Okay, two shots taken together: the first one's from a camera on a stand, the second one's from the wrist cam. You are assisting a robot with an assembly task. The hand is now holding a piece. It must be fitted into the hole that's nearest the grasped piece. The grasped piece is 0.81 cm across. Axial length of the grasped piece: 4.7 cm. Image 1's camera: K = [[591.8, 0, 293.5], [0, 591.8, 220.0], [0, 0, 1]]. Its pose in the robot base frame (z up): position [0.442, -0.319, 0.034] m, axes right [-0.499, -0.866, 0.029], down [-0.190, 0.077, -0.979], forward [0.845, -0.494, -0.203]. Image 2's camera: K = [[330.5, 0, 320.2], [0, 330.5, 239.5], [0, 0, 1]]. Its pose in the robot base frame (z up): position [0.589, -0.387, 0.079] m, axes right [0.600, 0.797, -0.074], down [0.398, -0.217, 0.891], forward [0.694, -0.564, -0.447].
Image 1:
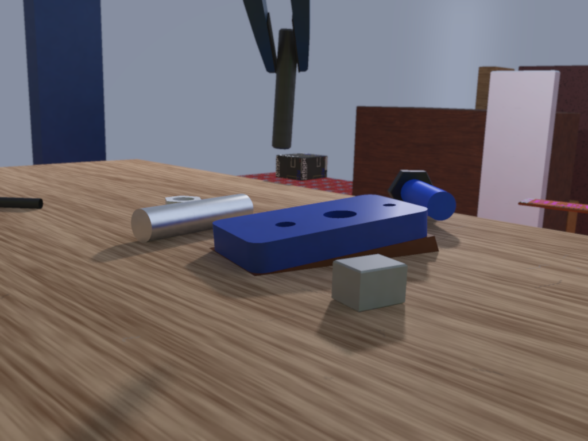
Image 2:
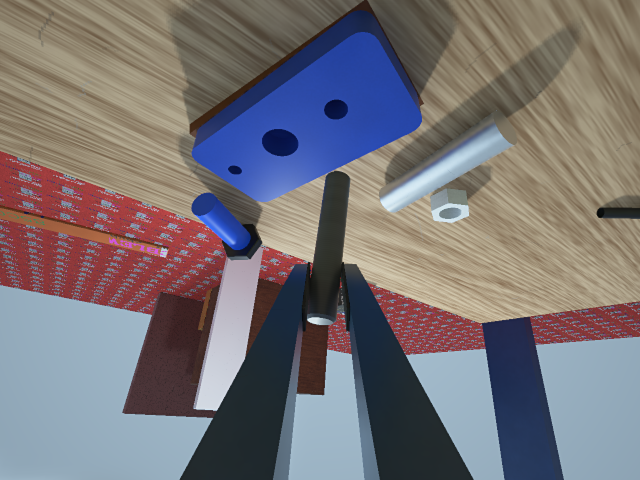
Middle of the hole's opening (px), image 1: [285, 224]
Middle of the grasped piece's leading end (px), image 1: [281, 148]
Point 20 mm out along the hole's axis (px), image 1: [283, 178]
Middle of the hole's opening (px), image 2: [336, 109]
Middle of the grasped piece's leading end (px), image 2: [338, 177]
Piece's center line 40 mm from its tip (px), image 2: [323, 294]
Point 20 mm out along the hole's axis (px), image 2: [337, 149]
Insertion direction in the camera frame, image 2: [0.01, -0.87, 0.49]
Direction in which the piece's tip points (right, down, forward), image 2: [0.12, -0.86, 0.49]
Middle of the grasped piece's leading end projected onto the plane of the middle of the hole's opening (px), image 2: [336, 109]
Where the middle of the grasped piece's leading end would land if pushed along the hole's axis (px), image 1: [285, 224]
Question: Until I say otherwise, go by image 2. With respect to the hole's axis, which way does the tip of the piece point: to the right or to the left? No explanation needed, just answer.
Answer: Right
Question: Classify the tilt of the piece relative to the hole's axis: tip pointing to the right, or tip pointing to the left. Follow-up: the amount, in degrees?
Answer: Right, 7°
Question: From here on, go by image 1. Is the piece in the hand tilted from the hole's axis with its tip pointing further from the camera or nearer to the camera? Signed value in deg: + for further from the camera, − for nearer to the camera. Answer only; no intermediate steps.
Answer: +1
